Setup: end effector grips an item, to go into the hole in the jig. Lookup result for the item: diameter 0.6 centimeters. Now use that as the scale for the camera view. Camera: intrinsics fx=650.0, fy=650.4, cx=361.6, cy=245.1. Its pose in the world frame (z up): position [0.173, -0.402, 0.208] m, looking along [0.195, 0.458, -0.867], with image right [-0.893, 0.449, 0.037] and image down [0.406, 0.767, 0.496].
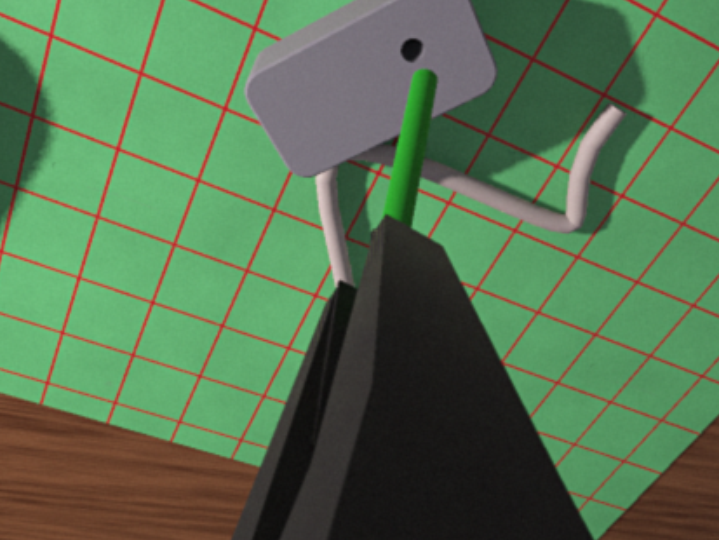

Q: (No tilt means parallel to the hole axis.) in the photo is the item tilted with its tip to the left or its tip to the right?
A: right
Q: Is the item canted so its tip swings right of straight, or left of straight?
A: Right
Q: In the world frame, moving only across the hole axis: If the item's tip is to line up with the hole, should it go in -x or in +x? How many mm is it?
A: -x, 0.1 mm
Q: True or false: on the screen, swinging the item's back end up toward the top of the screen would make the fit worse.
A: False
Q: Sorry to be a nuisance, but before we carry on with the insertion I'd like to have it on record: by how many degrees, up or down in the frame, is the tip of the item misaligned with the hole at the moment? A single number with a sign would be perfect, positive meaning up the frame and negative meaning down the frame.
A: +23°
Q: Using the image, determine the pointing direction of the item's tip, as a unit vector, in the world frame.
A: [-0.37, -0.25, -0.90]
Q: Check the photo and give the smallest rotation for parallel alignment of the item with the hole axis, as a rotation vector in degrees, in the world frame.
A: [15, -22, 0]
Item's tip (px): (425, 79)
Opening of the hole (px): (412, 50)
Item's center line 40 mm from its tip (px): (399, 207)
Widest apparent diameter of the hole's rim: 25 px
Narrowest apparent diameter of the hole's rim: 23 px
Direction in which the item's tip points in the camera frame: [0.18, -0.78, 0.59]
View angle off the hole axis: 15°
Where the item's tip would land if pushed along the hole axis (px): (412, 50)
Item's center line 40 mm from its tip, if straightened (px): (451, 140)
